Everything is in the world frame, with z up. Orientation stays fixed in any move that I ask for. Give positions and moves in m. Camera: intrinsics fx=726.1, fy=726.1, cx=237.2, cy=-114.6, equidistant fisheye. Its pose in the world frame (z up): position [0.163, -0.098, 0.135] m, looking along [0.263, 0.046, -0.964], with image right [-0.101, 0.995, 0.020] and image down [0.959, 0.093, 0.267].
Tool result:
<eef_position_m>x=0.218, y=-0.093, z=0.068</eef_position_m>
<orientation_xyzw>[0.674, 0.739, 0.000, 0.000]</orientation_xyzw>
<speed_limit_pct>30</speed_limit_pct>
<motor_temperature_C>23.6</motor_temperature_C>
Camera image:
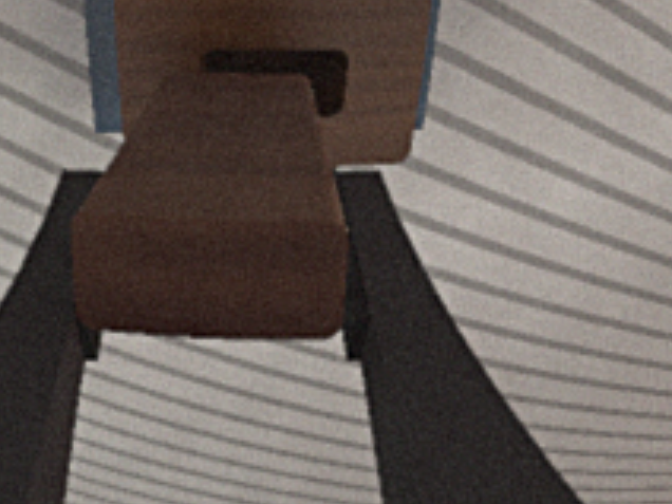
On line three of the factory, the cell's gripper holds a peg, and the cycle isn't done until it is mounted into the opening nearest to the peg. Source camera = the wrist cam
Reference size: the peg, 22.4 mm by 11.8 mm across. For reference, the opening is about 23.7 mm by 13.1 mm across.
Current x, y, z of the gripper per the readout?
x=0.218, y=-0.093, z=0.068
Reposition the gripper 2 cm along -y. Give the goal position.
x=0.218, y=-0.113, z=0.068
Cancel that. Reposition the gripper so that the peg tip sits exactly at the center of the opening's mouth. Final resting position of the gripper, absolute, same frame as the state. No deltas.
x=0.217, y=-0.087, z=0.061
